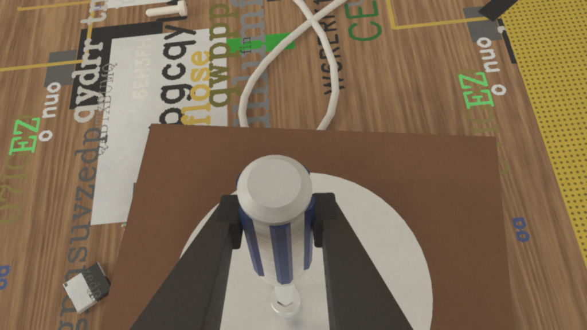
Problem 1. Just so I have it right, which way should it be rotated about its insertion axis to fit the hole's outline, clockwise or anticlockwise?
Clockwise
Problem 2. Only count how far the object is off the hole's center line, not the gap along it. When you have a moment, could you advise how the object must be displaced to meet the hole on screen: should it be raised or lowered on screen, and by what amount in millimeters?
Raised, 4.6 mm
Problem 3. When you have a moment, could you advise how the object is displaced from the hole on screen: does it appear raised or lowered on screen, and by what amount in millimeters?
Lowered, 4.6 mm
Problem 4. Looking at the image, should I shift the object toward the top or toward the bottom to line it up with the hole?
Shift it toward the top of the image.
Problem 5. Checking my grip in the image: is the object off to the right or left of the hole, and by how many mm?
Right, 2.3 mm
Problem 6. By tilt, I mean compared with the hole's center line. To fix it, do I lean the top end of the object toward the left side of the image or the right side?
Left side
